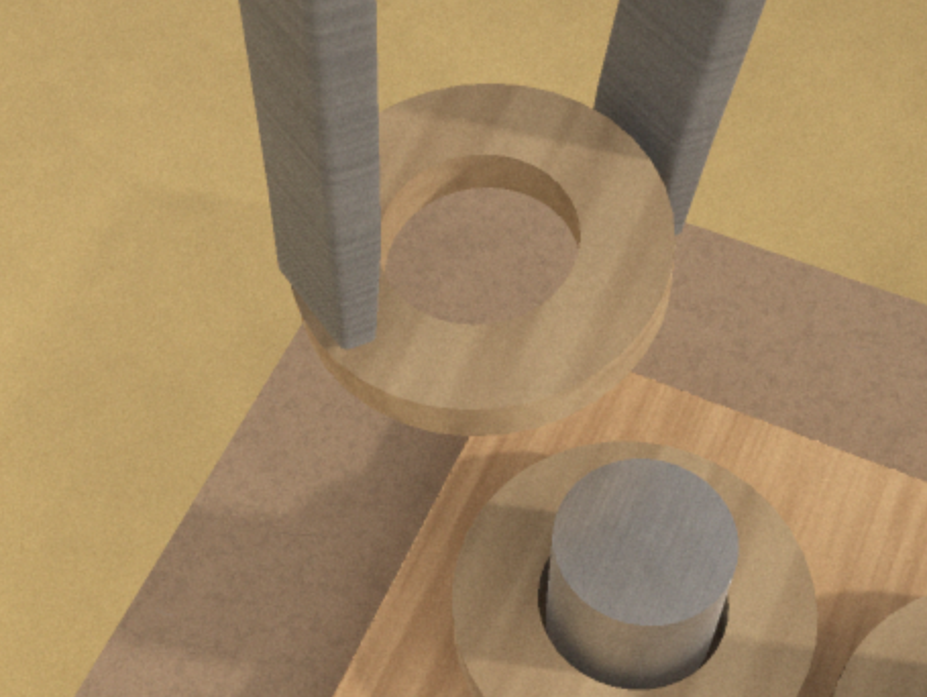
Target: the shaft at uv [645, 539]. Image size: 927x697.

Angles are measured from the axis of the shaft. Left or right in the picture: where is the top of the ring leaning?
Left
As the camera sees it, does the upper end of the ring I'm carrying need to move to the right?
Yes
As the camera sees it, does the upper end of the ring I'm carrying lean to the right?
No
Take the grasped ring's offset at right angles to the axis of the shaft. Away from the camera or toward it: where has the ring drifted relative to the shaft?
Away from it
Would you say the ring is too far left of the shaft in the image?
Yes
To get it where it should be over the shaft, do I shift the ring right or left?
right
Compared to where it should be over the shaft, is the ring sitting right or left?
left
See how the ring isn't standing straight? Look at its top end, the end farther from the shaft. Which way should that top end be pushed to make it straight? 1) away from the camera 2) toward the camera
1
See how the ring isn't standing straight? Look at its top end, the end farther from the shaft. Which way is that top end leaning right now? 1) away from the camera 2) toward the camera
2
